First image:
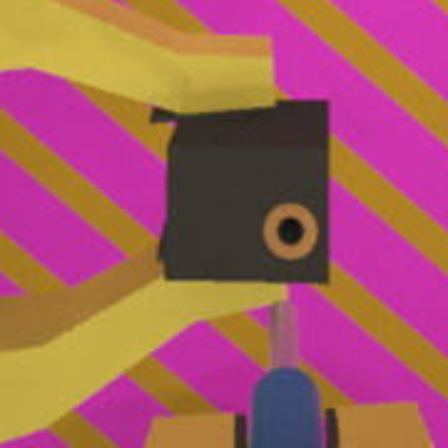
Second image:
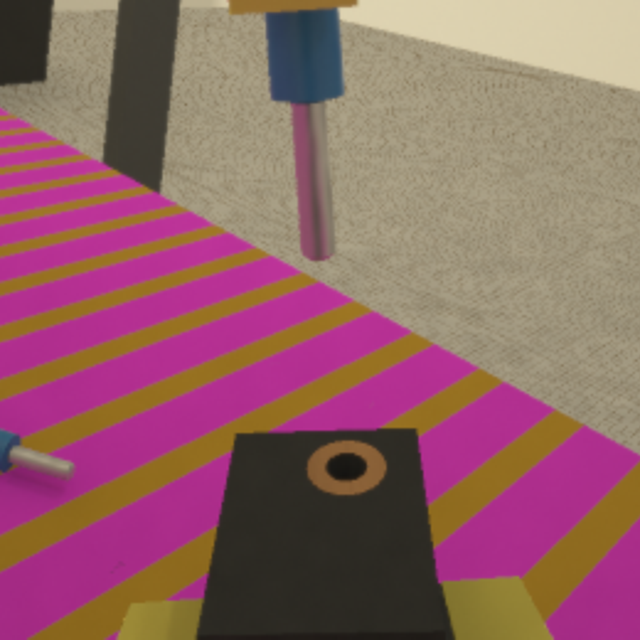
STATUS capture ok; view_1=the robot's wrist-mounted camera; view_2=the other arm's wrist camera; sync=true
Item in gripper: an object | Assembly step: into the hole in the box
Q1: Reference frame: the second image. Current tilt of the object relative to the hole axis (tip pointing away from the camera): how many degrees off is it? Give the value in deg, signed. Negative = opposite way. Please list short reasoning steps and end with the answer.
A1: Tip at [319, 256]
20 mm back along its center line: [306, 78]
If it were straight, that would be at [307, 80]
The difference has a component of 2.8 px away from the camera
At about 1.95 px/mm, that's 2.8 / 1.95 = 1.4 mm
Its tail end leans asin(1.4 / 20) = 4° that way, so its tip points toward the camera
=> -4
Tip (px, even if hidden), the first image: [282, 311]
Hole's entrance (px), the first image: [290, 231]
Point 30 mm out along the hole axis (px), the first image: [280, 351]
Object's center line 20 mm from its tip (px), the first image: [285, 416]
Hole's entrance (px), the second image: [346, 467]
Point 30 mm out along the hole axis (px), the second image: [329, 203]
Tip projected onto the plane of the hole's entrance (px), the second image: [333, 467]
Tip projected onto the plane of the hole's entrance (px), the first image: [290, 221]

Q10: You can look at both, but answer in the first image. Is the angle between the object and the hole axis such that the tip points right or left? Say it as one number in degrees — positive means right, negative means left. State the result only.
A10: -4

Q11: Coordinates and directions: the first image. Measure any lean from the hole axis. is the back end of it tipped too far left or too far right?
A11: right
